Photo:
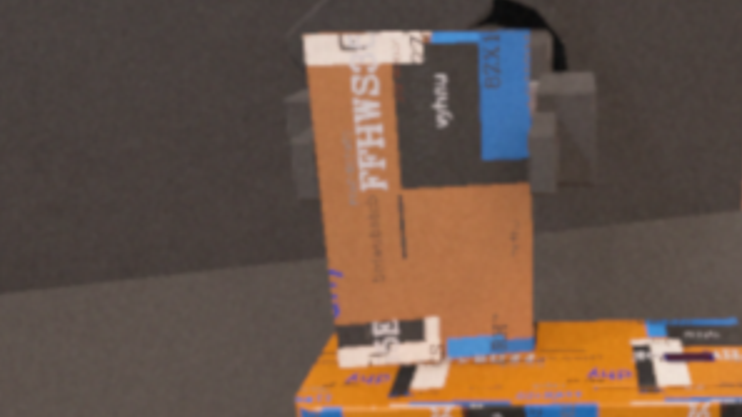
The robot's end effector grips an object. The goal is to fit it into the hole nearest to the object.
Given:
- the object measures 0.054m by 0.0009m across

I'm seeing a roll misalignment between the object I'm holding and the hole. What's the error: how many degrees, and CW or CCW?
13° CCW

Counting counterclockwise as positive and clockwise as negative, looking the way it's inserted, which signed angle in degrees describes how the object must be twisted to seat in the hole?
-13°

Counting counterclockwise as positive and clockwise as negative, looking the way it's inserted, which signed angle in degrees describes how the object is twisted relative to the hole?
13°

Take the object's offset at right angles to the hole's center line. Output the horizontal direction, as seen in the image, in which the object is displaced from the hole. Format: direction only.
left

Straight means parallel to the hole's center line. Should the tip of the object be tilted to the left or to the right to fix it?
The tip should be tilted to the right.

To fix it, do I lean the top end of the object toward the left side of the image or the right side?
Left side

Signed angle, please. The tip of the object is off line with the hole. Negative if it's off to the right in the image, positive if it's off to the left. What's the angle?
2°

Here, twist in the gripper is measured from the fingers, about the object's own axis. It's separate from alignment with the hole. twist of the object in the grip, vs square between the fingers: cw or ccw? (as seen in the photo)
ccw

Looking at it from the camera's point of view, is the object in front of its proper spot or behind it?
front

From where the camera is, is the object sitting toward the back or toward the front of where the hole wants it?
front
